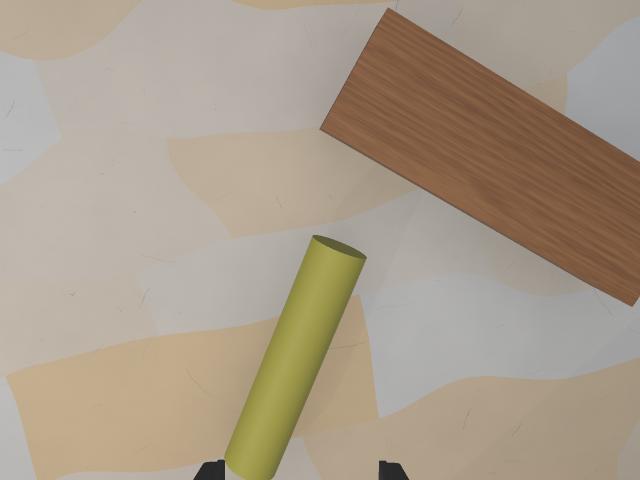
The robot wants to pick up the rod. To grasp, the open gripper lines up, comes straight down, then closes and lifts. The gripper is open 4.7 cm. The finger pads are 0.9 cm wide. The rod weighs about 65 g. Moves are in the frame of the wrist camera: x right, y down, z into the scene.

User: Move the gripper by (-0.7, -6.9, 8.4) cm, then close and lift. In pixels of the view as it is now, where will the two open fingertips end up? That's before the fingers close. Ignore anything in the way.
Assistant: (242, 245) and (344, 246)

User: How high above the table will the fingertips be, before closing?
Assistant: 1.8 cm

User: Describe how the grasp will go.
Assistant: A finger hits the rod on the way in.

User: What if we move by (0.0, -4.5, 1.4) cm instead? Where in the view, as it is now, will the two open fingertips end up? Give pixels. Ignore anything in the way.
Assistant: (232, 319) and (374, 321)

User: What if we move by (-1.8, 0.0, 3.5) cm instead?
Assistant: (193, 431) and (320, 431)
